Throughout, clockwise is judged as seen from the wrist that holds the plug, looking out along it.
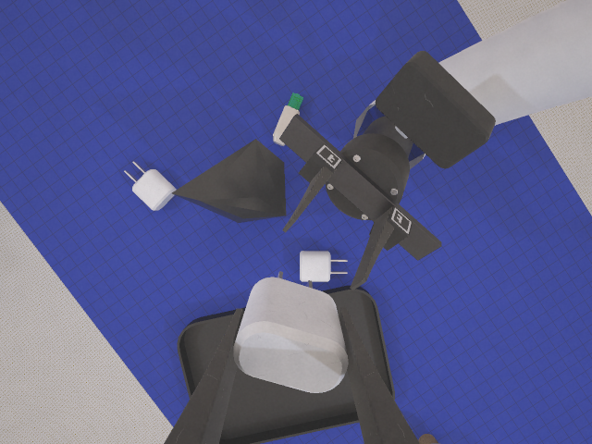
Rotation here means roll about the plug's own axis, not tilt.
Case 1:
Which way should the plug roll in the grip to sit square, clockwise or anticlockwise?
anticlockwise
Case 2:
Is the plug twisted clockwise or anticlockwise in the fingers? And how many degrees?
clockwise, 18.7°
